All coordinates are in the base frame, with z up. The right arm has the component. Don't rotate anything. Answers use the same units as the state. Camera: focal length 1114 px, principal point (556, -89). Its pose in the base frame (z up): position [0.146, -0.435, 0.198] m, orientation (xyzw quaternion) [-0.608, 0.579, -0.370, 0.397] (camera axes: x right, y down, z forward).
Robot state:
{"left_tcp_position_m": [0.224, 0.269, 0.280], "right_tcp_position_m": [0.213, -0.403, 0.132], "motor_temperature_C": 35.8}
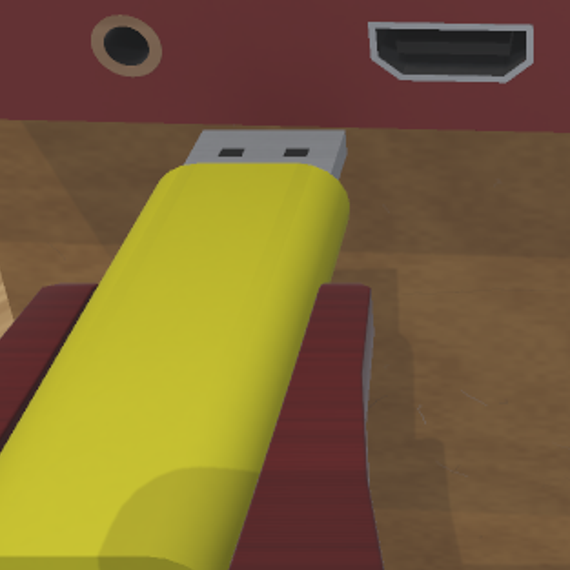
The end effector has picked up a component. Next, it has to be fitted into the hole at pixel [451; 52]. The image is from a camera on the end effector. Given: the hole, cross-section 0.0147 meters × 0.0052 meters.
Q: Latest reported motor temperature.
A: 35.8 C
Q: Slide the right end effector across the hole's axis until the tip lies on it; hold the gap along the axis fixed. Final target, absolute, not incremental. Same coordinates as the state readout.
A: [0.213, -0.421, 0.141]
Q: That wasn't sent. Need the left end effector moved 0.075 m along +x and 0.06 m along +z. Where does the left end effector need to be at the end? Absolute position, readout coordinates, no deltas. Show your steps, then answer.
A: Now at [0.224, 0.269, 0.280]
Move by [0.075, 0.000, 0.060]
x: 0.224 + 0.075 = 0.299
y: 0.269 + 0.000 = 0.269
z: 0.280 + 0.060 = 0.340
So: [0.299, 0.269, 0.340]
